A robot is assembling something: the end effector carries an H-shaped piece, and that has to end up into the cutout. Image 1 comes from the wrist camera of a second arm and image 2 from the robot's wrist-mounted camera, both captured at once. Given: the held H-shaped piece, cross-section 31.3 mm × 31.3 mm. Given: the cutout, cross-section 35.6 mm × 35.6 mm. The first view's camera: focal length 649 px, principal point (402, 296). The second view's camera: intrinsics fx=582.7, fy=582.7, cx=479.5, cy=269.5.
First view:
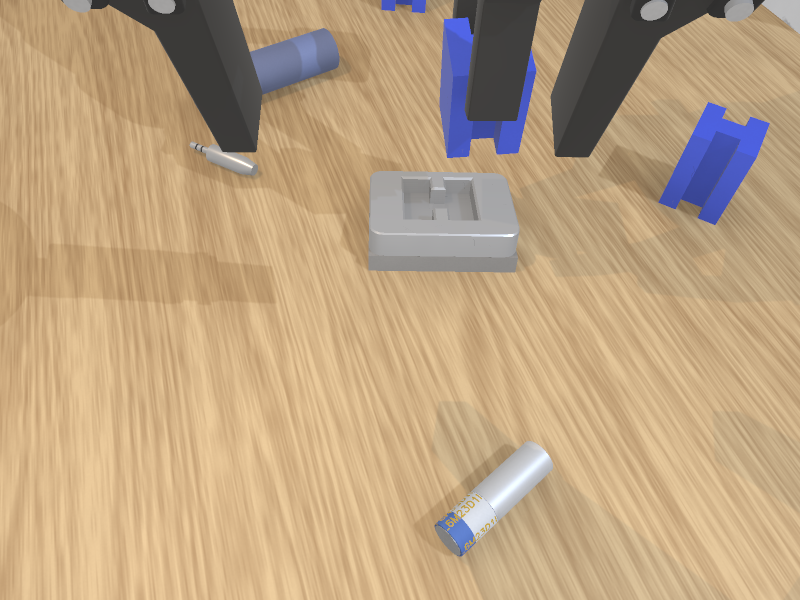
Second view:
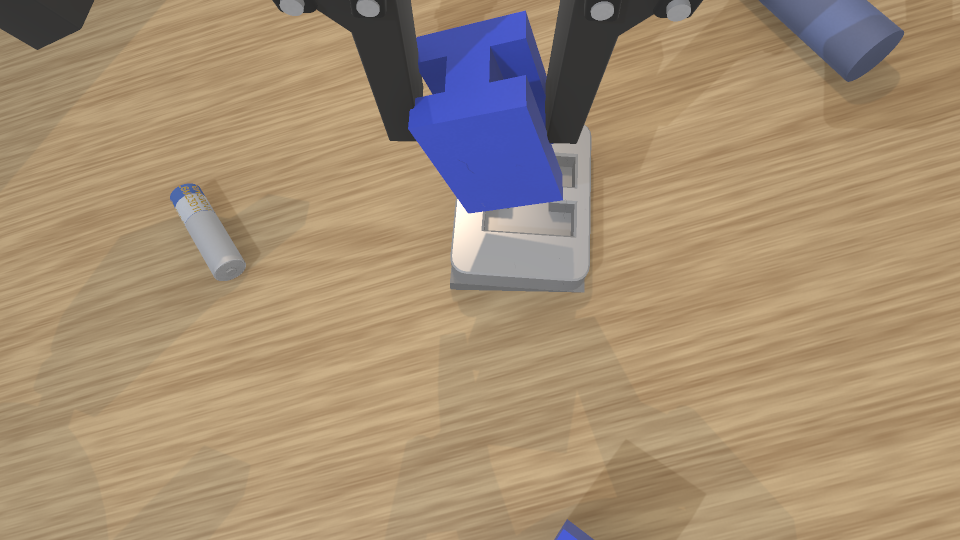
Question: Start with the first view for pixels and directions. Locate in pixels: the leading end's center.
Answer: (477, 128)
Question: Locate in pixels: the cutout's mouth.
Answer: (439, 197)
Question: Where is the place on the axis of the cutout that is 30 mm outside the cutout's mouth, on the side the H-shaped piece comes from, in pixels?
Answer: (444, 144)
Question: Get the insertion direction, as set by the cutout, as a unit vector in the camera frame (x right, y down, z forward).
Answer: [-0.04, 0.73, 0.68]
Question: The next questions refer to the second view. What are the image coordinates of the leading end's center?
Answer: (514, 165)
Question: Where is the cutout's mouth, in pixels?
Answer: (530, 191)
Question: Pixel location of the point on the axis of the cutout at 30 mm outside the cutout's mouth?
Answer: (538, 153)
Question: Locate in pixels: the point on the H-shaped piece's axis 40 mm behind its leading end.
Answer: (475, 84)
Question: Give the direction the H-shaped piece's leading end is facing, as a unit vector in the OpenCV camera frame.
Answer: [0.32, 0.39, 0.87]
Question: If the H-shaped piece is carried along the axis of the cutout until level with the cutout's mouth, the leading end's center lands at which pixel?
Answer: (508, 219)
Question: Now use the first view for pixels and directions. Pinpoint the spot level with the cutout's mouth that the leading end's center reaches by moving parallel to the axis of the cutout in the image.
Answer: (467, 207)
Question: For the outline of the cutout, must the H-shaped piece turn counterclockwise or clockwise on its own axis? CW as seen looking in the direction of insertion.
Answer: clockwise
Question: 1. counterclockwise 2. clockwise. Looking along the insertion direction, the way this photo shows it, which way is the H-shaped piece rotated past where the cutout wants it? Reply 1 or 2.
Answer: 1
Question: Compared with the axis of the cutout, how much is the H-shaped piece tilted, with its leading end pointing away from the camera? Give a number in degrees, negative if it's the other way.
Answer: +19
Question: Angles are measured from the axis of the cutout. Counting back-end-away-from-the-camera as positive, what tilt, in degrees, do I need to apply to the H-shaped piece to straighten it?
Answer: 19 degrees
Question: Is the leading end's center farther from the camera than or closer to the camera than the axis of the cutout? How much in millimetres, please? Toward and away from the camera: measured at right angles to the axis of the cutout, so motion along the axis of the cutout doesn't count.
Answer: closer, 6.5 mm
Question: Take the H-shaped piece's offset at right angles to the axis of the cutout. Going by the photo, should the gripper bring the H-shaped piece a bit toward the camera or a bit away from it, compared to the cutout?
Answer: A bit away from the camera, 6.5 mm.
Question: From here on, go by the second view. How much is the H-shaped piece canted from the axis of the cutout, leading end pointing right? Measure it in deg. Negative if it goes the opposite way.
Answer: +19
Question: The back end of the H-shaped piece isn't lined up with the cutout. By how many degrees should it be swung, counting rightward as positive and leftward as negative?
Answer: +19°
